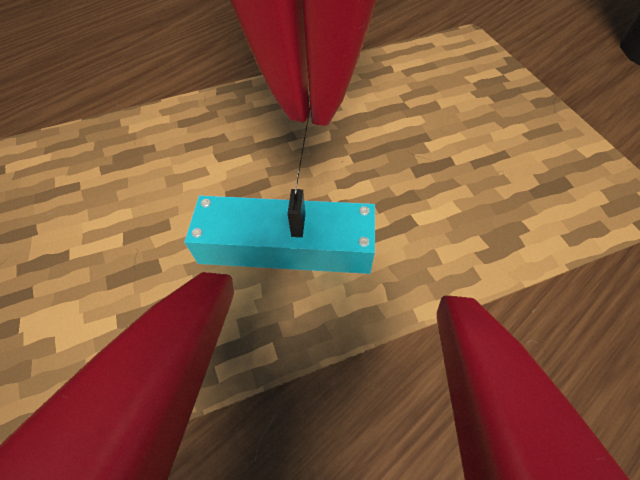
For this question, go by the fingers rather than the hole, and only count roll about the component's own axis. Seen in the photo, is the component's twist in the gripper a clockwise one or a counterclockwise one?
It's a counterclockwise twist.
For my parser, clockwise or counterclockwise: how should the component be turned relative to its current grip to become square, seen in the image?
clockwise
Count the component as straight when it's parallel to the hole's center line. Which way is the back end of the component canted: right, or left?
It's canted right.
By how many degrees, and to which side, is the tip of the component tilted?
10° to the left
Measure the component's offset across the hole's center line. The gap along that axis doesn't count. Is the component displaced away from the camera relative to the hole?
Yes
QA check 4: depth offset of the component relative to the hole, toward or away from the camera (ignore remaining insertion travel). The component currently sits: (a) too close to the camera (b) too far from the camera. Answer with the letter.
b
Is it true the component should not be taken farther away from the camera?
Yes
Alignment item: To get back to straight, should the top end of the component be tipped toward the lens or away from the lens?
The top end should be tipped 2° away from the lens.
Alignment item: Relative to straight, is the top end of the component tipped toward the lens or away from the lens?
The top end is tipped 2° toward the lens.
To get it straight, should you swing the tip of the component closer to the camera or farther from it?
closer
